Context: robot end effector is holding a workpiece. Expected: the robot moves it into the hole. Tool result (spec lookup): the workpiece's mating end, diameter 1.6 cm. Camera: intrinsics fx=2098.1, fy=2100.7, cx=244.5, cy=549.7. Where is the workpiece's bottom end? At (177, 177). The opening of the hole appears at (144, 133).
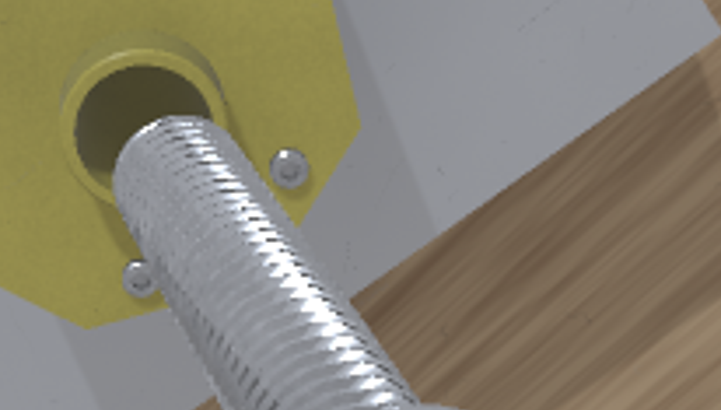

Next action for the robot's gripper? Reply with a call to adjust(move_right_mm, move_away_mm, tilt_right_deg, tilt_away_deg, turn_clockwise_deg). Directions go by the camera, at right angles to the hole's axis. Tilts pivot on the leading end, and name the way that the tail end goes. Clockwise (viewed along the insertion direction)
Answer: adjust(-3.3, -0.4, -10, -1, 0)
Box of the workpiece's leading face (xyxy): [116, 118, 237, 236]
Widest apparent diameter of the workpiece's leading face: 124 px
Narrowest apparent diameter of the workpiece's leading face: 114 px
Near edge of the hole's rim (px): (136, 65)
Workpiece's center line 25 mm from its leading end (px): (228, 260)
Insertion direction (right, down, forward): [-0.07, -0.52, 0.85]
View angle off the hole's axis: 20°
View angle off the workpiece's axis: 24°
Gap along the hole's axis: 1.5 cm
